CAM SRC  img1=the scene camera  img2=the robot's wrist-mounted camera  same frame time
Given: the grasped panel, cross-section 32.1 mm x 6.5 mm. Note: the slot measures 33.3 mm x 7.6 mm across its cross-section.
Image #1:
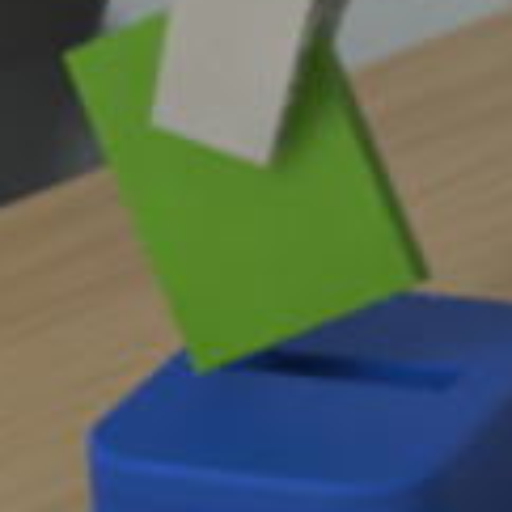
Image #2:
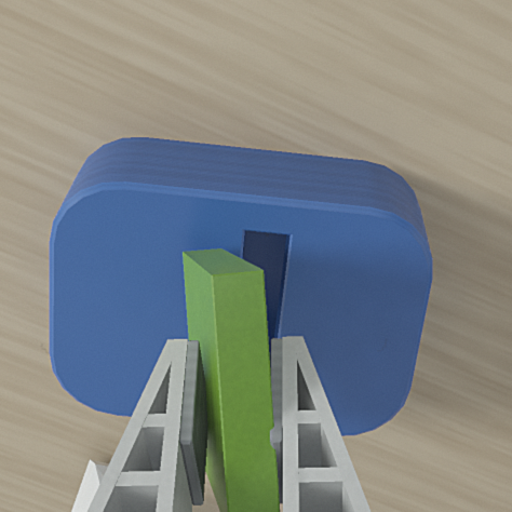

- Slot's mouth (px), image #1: (334, 366)
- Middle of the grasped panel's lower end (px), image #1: (314, 326)
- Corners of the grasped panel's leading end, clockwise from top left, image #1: (197, 375), (213, 367), (432, 277), (418, 285)
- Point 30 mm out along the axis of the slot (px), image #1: (321, 146)
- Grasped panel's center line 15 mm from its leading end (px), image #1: (268, 217)
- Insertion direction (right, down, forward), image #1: [0.08, 0.97, 0.24]
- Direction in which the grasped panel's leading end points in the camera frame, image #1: [0.38, 0.92, -0.11]
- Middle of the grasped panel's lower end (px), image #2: (208, 346)
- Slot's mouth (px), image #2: (258, 317)
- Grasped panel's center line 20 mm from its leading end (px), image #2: (222, 367)
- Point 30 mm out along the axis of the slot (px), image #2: (249, 428)
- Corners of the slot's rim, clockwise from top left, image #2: (244, 231), (290, 235), (270, 397), (228, 393)
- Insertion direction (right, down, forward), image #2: [0.01, -0.43, 0.90]
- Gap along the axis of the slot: 8.5 mm
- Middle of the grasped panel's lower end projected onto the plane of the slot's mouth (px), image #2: (213, 318)
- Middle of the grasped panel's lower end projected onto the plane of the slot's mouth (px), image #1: (318, 389)

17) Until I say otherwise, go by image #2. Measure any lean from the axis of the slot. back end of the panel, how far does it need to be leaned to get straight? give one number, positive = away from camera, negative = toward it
+26°

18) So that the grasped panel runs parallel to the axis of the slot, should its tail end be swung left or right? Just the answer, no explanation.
Left

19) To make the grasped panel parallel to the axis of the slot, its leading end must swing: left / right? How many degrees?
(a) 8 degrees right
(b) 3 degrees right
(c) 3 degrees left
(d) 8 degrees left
a

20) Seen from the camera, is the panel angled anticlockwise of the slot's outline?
Yes

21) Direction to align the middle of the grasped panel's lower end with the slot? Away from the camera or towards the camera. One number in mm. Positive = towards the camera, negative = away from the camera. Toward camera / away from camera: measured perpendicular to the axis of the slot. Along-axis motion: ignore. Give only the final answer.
1.1

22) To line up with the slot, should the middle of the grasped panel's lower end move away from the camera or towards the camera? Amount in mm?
1.1 mm towards

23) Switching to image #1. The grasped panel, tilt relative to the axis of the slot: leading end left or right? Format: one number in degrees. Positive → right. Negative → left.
19

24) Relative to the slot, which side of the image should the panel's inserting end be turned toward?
Left
